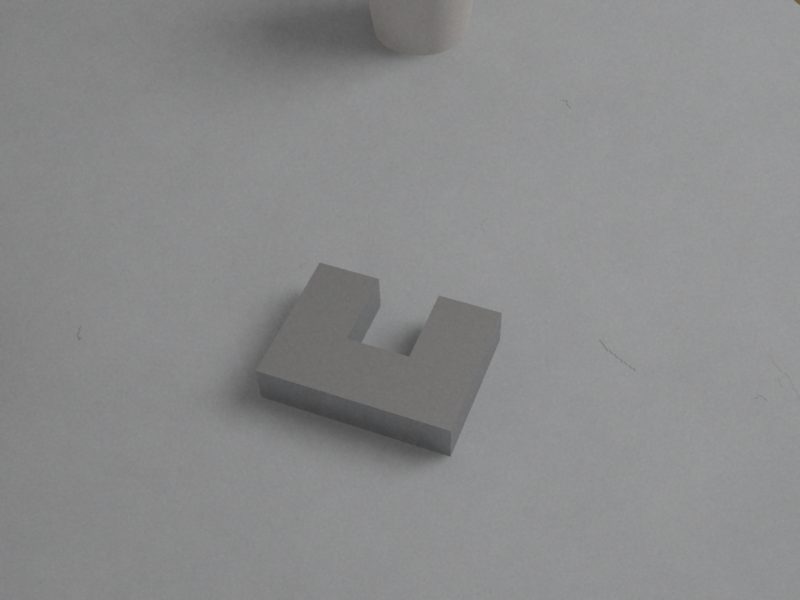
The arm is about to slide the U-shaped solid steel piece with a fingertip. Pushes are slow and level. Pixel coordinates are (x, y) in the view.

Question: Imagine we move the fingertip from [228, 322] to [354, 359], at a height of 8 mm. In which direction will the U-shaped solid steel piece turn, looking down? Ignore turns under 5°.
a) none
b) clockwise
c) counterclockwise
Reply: a
